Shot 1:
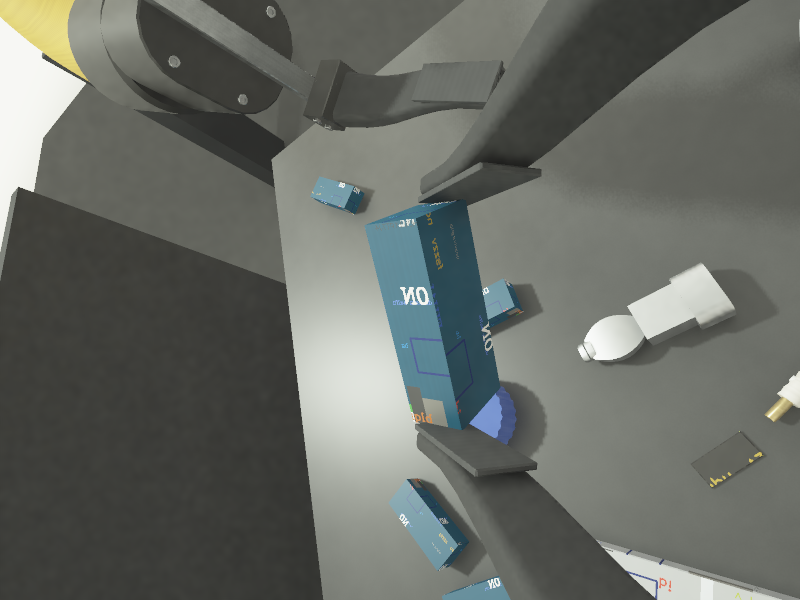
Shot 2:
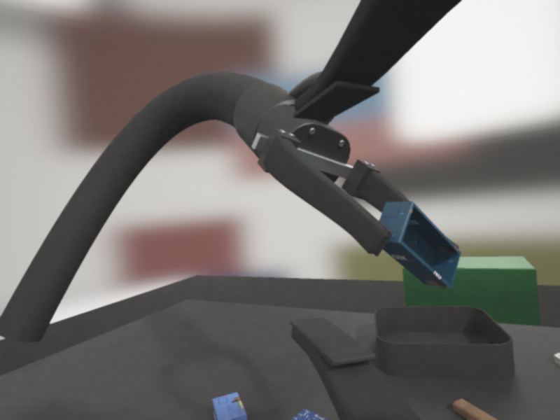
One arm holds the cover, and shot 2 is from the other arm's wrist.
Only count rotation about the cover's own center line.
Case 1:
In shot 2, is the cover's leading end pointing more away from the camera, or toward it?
Toward
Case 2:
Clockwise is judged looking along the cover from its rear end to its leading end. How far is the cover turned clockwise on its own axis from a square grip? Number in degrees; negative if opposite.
-21
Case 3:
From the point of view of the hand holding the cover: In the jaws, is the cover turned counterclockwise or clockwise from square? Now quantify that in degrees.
Counterclockwise, 21°
